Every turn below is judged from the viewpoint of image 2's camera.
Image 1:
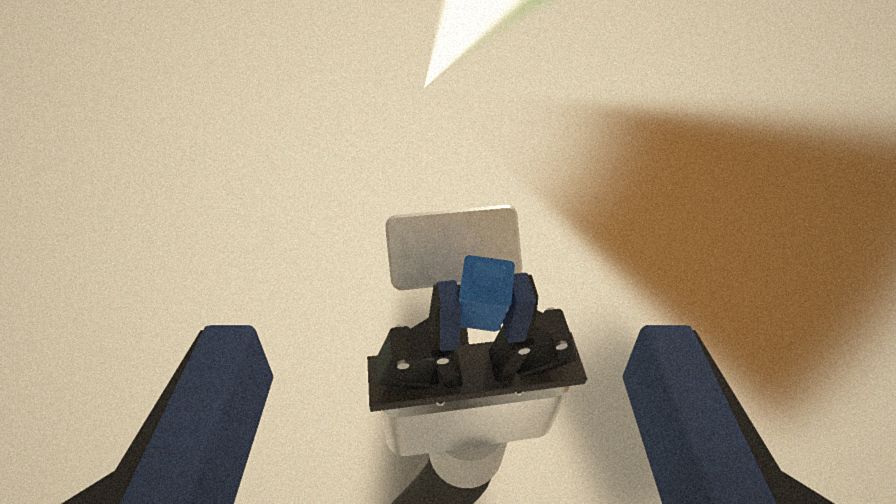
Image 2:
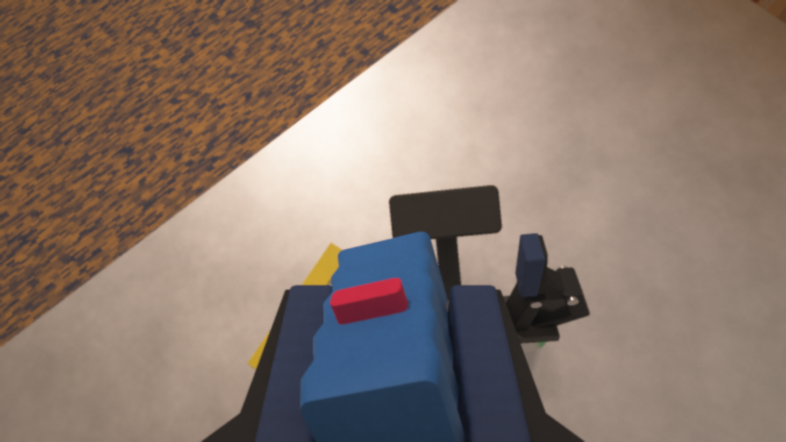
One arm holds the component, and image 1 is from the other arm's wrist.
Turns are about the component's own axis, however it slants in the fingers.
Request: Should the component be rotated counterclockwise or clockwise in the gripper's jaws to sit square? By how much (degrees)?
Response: 16° clockwise
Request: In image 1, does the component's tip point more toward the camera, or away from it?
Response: toward
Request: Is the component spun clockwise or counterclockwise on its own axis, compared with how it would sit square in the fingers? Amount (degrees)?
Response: 16° counterclockwise
